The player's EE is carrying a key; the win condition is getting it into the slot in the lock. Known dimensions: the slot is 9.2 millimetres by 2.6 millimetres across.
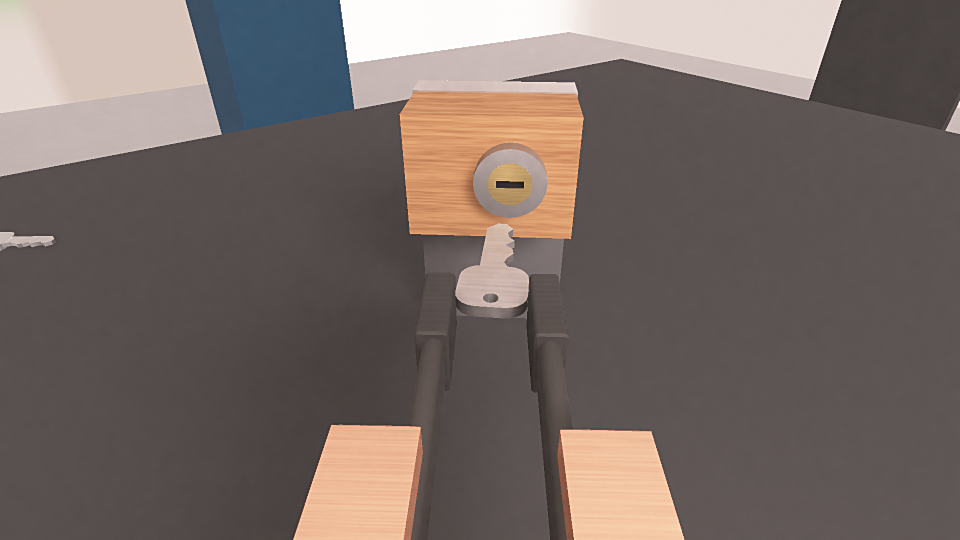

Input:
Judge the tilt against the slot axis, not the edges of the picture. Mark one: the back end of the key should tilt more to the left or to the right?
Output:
right
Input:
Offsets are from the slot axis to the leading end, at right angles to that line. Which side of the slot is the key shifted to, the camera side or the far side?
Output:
The far side, 7.6 mm.
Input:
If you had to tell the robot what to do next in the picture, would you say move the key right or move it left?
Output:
I'd say move it right.
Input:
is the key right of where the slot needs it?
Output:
no
